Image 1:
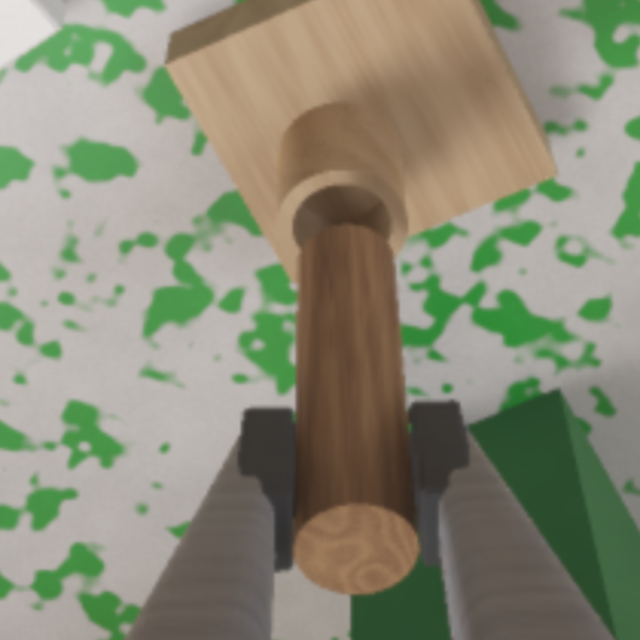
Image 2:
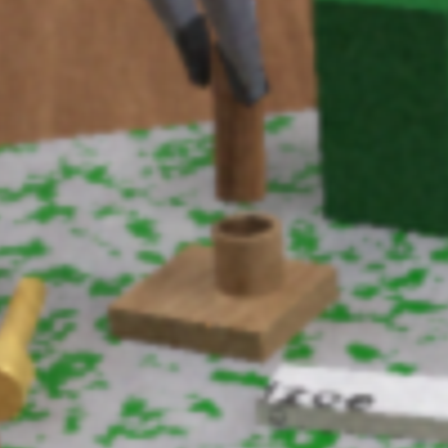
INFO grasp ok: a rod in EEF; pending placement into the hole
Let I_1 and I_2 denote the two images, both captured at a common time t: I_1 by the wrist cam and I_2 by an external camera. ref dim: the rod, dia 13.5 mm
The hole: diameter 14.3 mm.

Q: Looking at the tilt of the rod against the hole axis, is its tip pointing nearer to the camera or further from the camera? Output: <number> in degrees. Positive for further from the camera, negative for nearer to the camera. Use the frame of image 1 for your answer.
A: -3
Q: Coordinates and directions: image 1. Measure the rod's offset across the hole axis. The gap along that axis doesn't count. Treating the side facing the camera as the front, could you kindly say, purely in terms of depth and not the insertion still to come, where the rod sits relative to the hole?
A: In front of it
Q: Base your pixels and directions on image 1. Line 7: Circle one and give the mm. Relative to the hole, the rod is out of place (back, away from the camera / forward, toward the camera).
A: Forward, toward the camera, 0.8 mm
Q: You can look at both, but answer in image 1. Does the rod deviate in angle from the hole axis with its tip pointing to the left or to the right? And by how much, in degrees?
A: 0°
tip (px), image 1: (346, 264)
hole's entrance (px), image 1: (342, 226)
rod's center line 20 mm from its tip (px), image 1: (350, 385)
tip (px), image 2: (240, 195)
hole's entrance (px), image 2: (246, 226)
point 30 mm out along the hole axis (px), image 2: (237, 116)
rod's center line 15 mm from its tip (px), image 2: (239, 140)
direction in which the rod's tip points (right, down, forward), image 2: [0.00, 0.86, 0.51]
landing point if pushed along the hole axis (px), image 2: (243, 226)
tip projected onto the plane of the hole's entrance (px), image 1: (344, 221)
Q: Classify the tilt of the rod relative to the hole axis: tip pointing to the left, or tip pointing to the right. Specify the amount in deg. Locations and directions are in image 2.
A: 3° left
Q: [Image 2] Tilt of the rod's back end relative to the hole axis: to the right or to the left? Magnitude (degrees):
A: 3° right
